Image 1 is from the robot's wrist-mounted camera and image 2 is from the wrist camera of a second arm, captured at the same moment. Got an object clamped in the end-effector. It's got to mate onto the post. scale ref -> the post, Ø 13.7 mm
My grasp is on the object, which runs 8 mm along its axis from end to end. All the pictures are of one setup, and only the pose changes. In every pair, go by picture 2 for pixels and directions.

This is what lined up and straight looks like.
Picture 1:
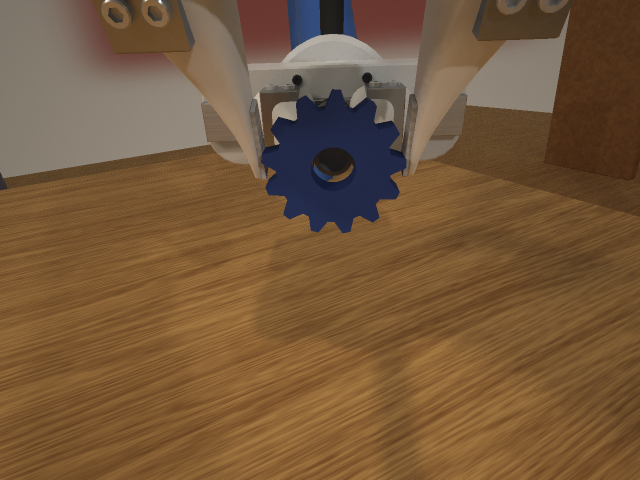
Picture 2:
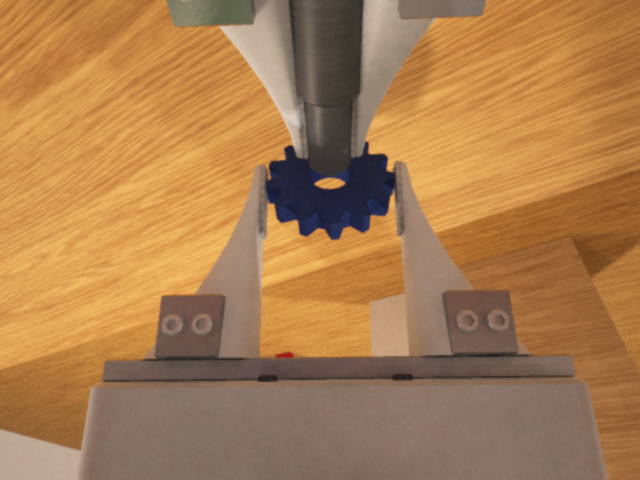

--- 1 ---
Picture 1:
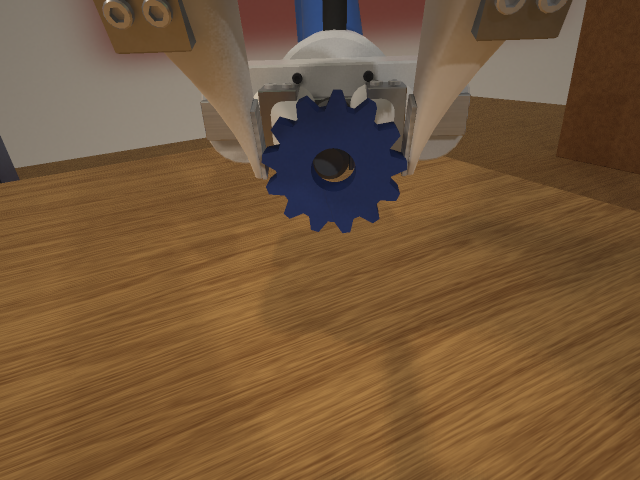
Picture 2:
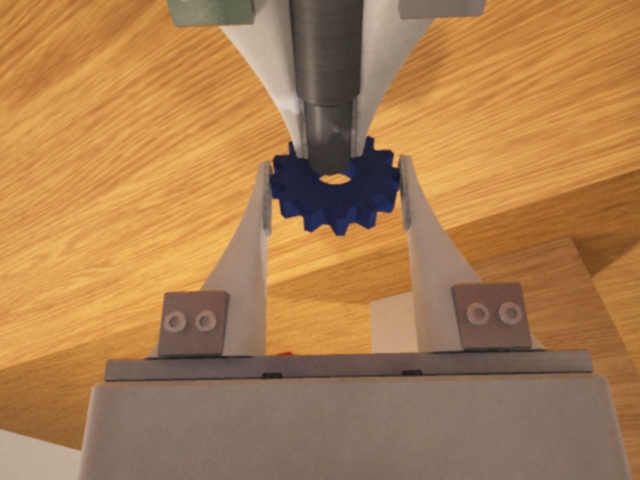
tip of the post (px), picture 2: (329, 166)

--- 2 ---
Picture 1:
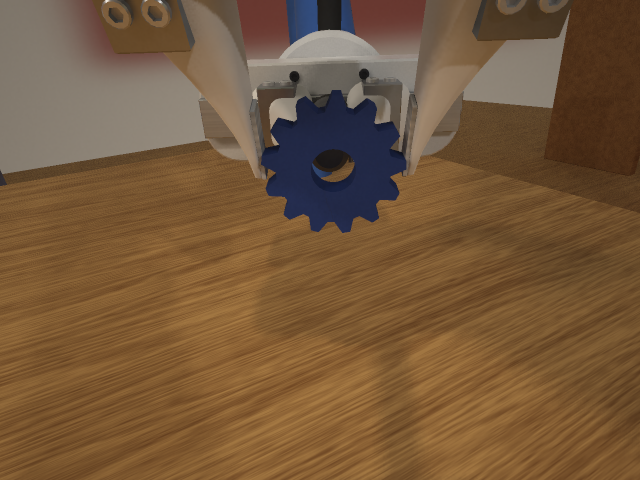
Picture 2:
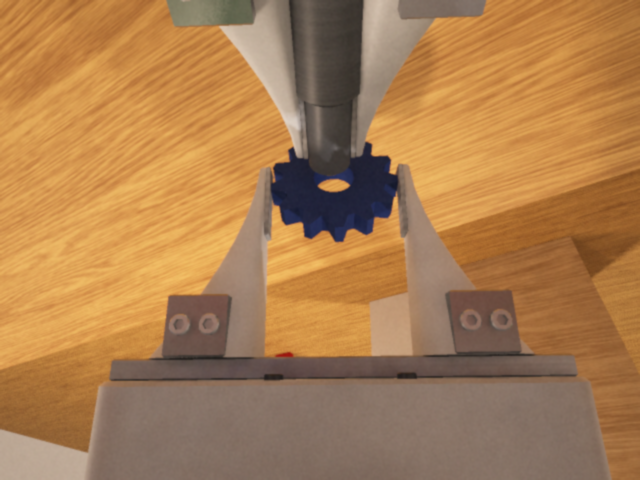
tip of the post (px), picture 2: (329, 166)

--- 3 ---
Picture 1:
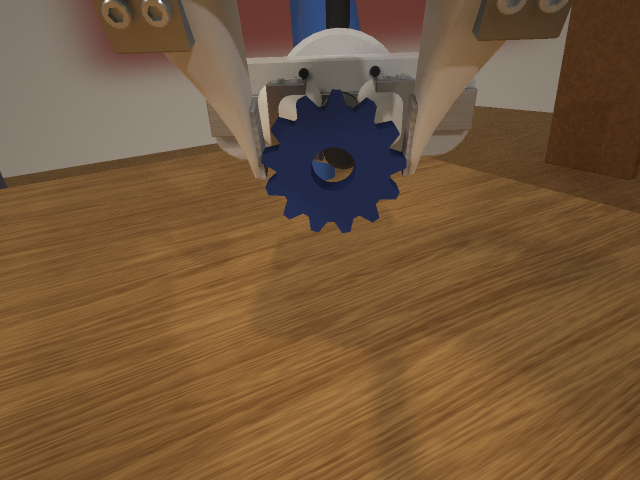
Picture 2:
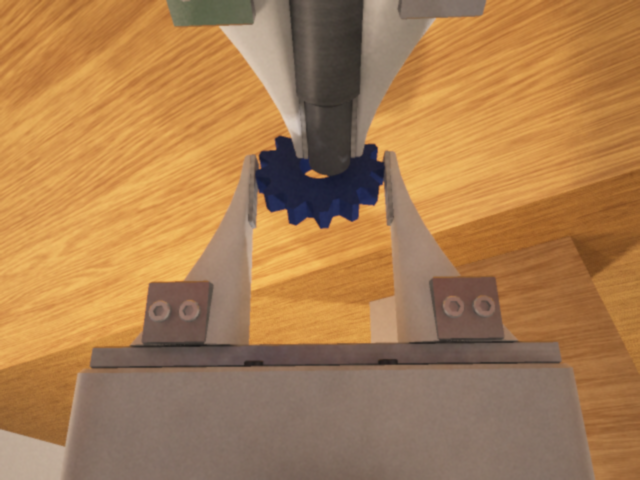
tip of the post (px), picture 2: (329, 166)

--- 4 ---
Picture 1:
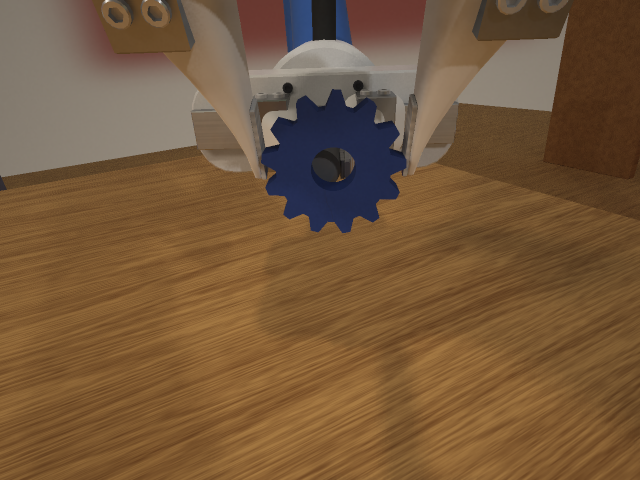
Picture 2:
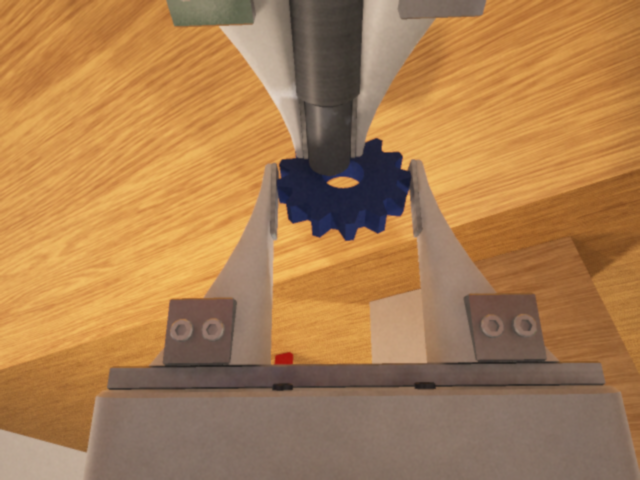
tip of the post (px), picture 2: (329, 166)

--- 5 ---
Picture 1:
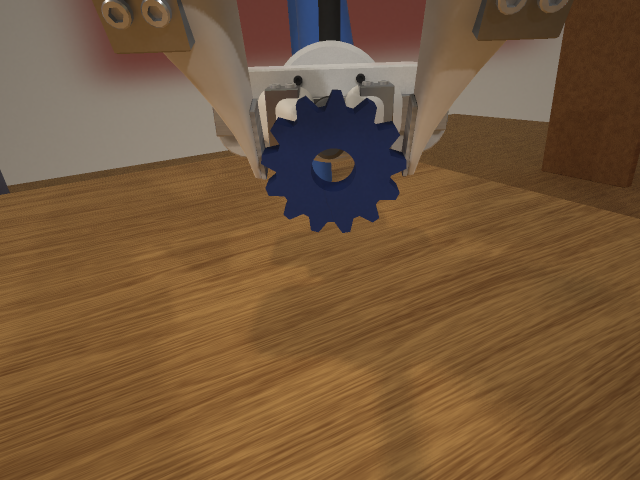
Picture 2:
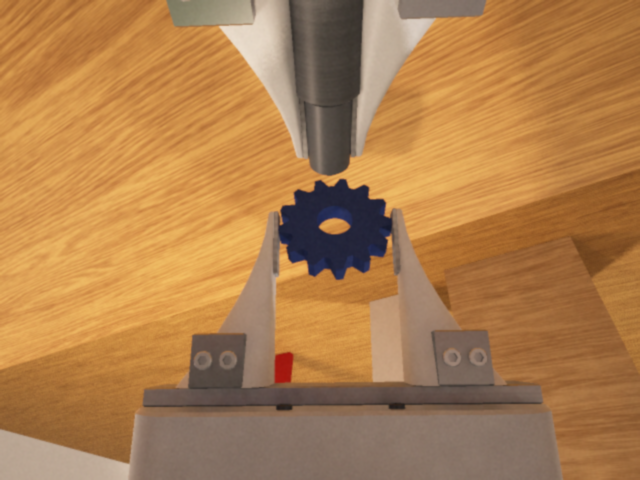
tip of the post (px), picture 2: (329, 166)
